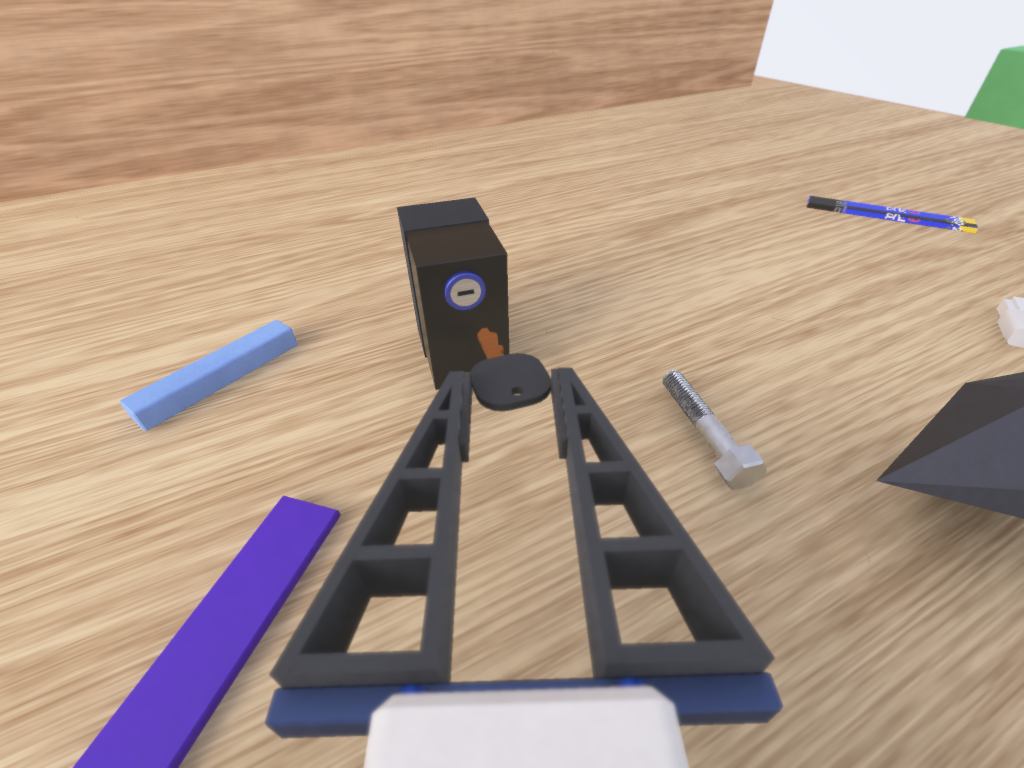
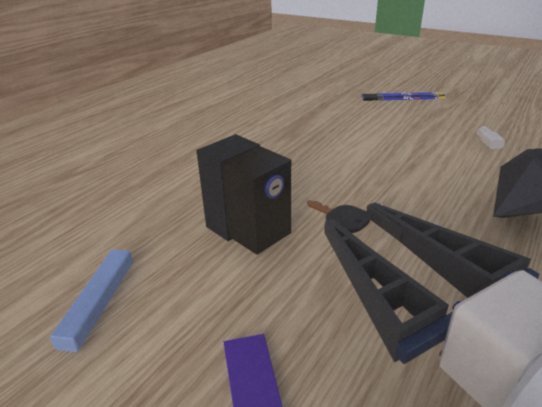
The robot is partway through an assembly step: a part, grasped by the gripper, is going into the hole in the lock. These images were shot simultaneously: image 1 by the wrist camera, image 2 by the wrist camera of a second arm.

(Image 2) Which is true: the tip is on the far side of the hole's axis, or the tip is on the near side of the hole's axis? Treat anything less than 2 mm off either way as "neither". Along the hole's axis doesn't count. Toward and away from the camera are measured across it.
neither
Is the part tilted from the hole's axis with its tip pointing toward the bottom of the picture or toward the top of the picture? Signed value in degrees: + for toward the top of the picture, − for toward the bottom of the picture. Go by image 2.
-3
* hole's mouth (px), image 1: (465, 292)
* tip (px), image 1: (484, 330)
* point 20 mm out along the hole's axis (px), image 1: (476, 318)
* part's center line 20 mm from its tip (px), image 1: (499, 360)
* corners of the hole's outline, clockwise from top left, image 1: (457, 291), (474, 289), (474, 293), (457, 296)
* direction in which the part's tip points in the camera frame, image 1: [-0.30, -0.59, 0.75]
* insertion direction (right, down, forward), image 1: [-0.27, -0.63, 0.73]
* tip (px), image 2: (308, 201)
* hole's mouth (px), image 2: (275, 187)
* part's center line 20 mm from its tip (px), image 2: (332, 211)
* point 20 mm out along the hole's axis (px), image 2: (296, 197)
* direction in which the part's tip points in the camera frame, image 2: [-0.72, -0.33, 0.61]
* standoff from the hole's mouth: 30 mm
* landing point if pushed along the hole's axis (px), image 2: (276, 185)
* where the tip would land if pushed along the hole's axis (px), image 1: (467, 291)
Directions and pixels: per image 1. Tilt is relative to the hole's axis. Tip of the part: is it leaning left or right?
Left.
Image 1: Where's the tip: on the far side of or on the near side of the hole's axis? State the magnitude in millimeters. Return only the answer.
0 mm
